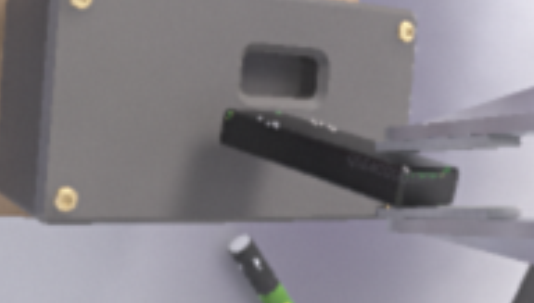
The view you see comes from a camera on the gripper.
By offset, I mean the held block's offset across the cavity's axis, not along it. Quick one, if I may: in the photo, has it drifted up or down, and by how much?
Down, 11.6 mm

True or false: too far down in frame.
True

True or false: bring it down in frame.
False

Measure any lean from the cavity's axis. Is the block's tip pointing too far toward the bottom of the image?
No

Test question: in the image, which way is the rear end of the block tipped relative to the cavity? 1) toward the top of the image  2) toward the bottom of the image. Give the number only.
2

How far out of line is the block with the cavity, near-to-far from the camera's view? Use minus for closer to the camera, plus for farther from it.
-8.9 mm

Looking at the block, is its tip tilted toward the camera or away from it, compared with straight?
toward

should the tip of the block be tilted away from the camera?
yes
